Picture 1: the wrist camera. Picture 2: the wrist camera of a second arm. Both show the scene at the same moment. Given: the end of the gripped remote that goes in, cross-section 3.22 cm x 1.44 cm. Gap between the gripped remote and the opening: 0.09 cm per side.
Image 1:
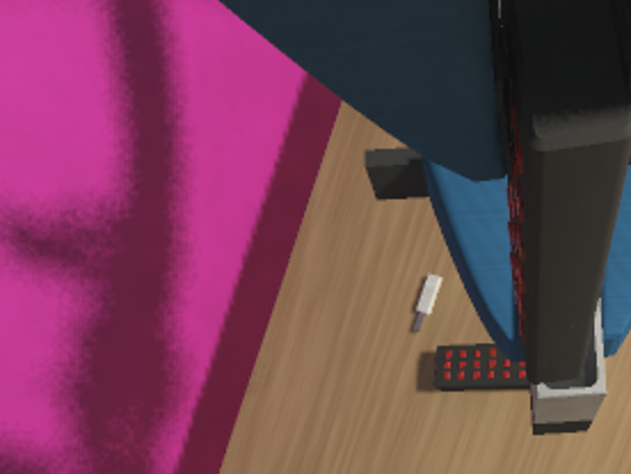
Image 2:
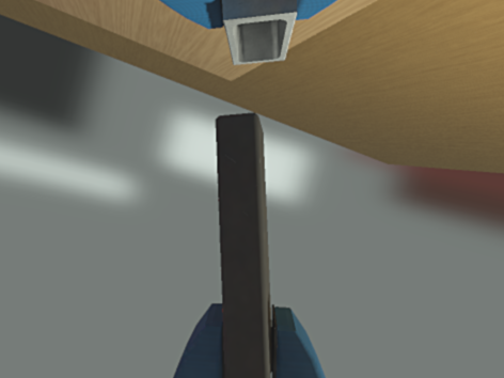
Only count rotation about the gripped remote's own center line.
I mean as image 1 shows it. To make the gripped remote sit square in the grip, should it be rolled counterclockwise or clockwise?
Clockwise
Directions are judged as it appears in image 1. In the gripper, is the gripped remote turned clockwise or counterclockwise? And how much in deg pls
4.5° counterclockwise
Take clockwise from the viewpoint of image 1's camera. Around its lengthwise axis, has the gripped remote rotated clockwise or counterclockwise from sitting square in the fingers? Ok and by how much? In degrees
4.5° counterclockwise
